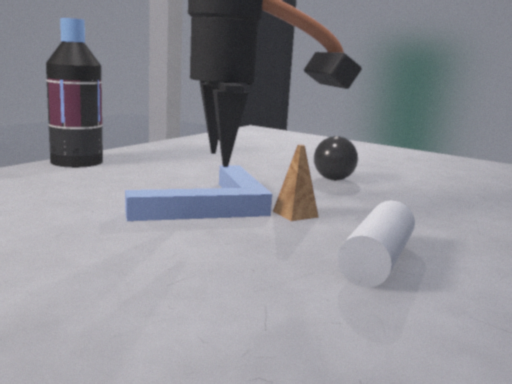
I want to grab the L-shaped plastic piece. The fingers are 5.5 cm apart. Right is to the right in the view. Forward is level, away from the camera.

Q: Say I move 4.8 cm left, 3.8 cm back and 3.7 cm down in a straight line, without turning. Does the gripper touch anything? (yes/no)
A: yes
